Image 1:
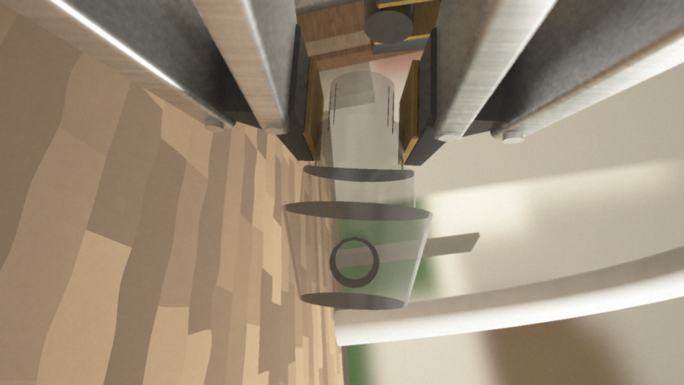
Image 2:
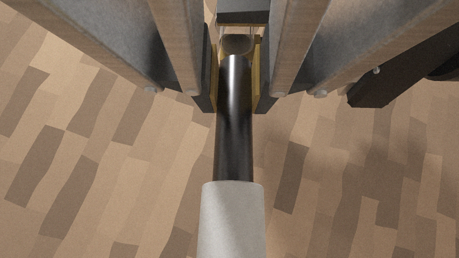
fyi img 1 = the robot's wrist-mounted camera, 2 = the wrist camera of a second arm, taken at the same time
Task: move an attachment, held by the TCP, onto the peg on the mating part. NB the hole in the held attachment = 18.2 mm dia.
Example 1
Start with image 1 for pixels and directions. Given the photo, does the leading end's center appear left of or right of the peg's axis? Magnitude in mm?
Left, 7.0 mm

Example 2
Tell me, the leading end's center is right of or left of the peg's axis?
Left

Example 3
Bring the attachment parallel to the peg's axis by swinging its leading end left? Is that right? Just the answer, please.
No
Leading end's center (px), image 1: (362, 88)
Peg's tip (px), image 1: (388, 28)
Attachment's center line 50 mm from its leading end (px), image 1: (355, 236)
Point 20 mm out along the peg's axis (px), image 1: (383, 80)
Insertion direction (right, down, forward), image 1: [0.10, -0.98, 0.18]
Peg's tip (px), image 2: (235, 66)
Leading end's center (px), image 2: (236, 44)
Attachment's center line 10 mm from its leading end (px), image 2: (236, 32)
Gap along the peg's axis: 23.6 mm
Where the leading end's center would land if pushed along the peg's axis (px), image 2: (236, 74)
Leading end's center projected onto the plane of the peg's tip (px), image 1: (368, 26)
